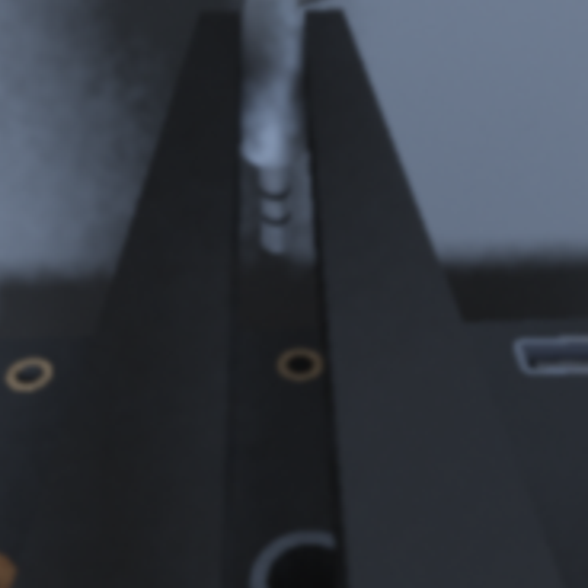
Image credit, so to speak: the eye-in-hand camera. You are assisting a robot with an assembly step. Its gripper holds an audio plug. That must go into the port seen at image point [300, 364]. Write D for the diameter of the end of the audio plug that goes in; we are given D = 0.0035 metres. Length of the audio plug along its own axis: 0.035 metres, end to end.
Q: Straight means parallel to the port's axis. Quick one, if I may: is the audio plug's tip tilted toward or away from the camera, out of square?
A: Away
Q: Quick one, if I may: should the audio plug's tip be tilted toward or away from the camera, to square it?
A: Toward
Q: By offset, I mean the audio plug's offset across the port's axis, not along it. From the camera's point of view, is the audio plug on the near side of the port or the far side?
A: The near side.
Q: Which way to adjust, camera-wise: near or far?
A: Far.
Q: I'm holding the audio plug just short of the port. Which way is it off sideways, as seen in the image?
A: Left.
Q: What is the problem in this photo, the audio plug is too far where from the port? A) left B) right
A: A
